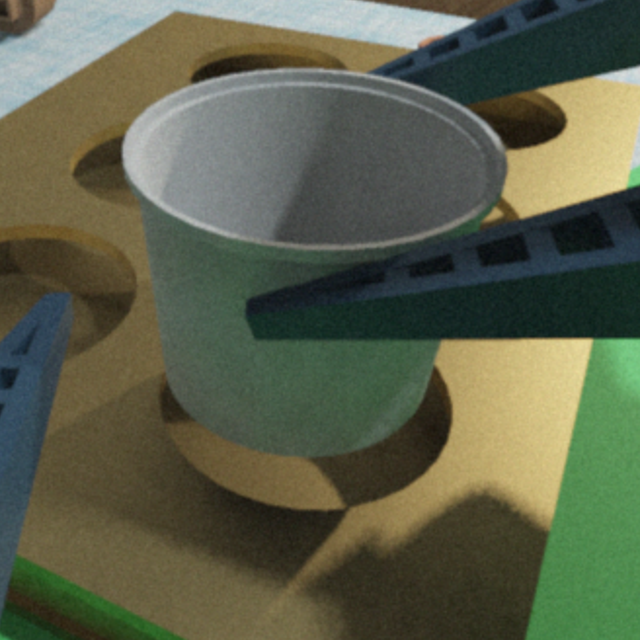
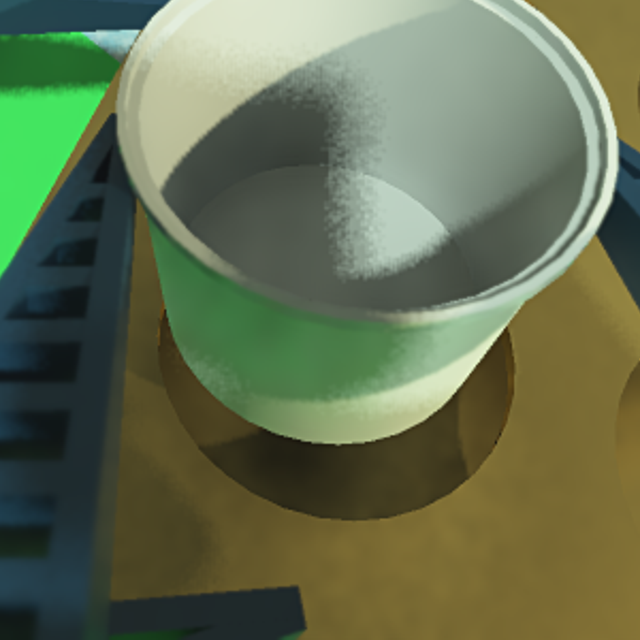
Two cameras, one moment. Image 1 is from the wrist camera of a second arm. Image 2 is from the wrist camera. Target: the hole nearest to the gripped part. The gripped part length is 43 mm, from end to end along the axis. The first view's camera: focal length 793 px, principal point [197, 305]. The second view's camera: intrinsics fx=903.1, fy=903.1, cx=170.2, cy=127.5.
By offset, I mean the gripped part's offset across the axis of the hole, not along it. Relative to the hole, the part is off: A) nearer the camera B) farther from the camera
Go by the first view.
A
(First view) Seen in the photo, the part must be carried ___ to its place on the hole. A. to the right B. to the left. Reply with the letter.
A
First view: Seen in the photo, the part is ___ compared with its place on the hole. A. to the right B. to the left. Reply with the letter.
B
